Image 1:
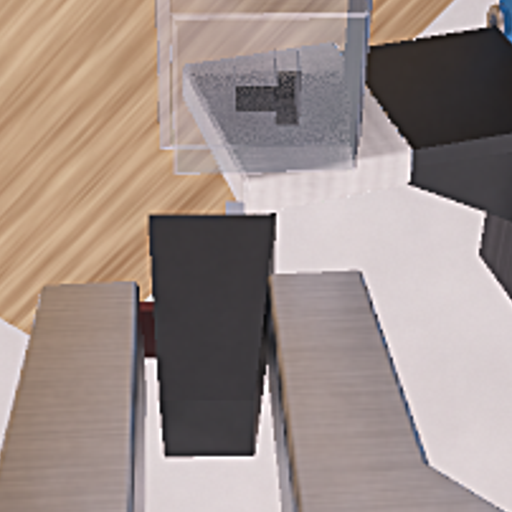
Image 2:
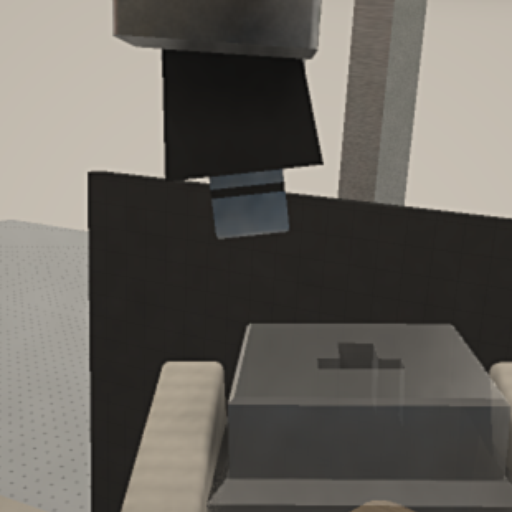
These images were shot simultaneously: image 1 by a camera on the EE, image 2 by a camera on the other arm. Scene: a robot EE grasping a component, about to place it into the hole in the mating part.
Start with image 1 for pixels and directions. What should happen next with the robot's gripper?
Tilt the component's back end 4.2 deg to the right and 5.6 deg toward the viewer, pivoting on its tip. Move the component 6.6 mm to the right and 8.1 mm toward the viewer. Then push it straight in.
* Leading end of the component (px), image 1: [214, 222]
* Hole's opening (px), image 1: [268, 98]
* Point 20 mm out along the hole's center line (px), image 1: [284, 221]
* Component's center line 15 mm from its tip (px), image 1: [211, 337]
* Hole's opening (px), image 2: [358, 355]
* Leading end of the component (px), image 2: [254, 232]
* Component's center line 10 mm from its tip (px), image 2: [240, 110]
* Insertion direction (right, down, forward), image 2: [0.00, 0.96, 0.28]
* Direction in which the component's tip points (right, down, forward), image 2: [0.11, 0.97, 0.22]
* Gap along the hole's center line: 9.1 mm
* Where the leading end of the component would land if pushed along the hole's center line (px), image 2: [255, 334]
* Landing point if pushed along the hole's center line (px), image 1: [211, 168]
